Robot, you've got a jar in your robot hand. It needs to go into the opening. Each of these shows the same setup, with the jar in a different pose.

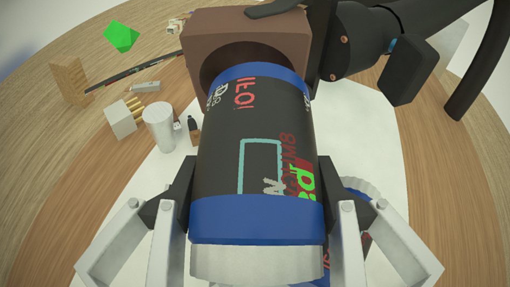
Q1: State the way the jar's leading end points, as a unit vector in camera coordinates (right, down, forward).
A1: [-0.01, -0.87, 0.50]

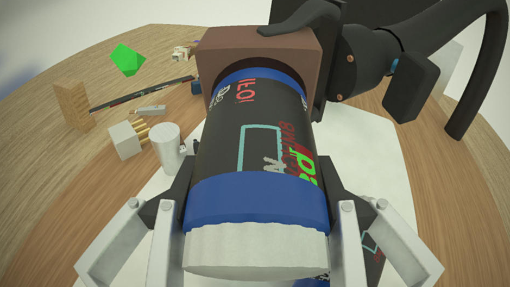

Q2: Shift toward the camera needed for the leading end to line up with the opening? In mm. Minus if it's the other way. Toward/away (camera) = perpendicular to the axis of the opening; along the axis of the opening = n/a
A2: 0.0

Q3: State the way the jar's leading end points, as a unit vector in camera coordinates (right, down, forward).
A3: [-0.02, -0.76, 0.65]
